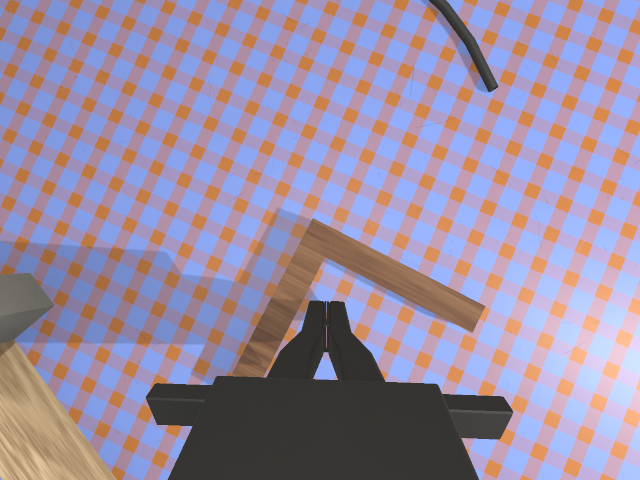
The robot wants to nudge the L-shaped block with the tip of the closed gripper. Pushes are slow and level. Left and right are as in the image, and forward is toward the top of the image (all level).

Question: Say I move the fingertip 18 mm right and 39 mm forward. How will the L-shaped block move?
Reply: It slides along with almost no turn.
